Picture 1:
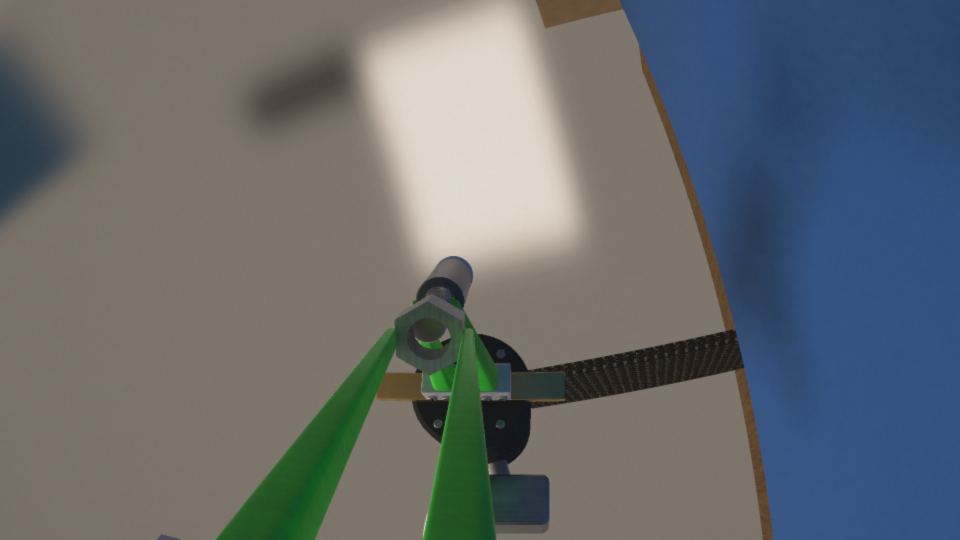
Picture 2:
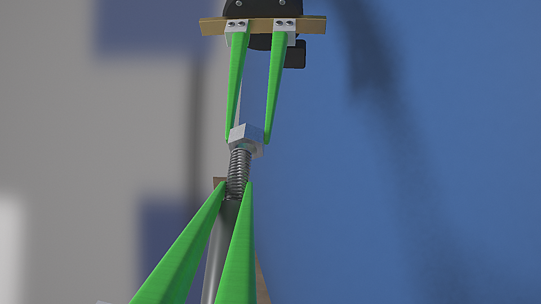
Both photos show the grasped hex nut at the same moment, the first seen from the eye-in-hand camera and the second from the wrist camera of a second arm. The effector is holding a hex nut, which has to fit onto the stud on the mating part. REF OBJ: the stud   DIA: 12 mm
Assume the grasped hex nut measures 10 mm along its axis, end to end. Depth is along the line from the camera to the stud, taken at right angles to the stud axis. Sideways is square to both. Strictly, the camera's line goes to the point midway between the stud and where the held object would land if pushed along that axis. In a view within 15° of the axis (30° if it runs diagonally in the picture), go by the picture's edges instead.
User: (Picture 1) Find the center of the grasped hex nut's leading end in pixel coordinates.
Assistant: (433, 329)
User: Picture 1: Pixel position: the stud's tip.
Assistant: (427, 325)
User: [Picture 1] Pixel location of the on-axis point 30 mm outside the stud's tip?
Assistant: (410, 357)
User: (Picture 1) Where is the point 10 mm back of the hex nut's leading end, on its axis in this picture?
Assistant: (428, 338)
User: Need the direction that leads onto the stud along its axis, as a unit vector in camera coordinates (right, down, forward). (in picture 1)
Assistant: [0.04, -0.16, 0.99]
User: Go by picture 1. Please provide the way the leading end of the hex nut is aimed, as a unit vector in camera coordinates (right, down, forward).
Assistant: [0.04, -0.16, 0.99]
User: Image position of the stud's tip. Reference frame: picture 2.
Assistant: (241, 153)
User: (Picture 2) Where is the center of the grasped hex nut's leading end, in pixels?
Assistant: (245, 149)
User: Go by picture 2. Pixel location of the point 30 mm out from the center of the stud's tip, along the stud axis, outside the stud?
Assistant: (247, 114)
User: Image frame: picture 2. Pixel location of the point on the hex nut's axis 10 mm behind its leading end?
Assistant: (247, 136)
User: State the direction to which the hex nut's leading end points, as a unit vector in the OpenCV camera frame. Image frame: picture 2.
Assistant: [-0.06, 0.80, -0.60]
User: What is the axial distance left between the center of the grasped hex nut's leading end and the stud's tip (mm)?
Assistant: 2.2 mm
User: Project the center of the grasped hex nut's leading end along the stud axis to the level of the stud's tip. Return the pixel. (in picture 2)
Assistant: (245, 153)
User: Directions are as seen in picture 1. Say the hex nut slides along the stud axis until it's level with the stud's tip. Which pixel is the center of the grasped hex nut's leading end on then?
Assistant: (434, 327)
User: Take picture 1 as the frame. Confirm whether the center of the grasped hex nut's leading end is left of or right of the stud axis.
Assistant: right
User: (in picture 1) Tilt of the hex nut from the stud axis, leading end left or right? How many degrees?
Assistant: 0 degrees
